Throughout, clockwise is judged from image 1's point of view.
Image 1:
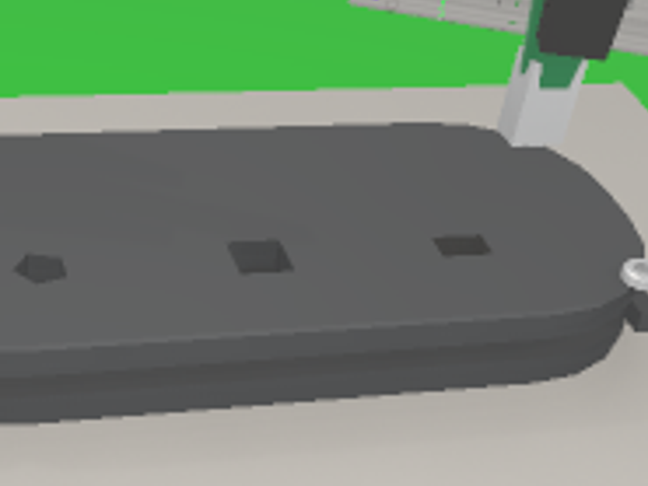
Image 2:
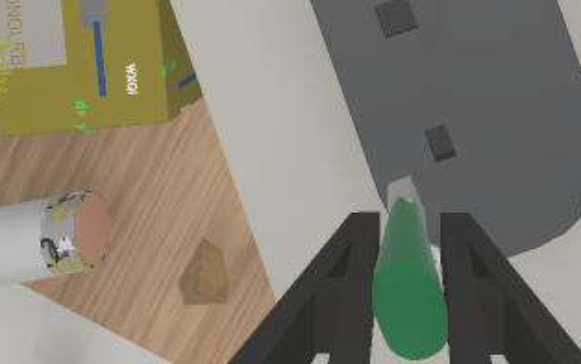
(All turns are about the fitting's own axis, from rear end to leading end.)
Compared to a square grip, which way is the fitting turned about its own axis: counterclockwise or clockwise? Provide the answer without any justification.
counterclockwise
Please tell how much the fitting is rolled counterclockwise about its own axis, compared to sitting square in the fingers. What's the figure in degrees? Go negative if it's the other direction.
22
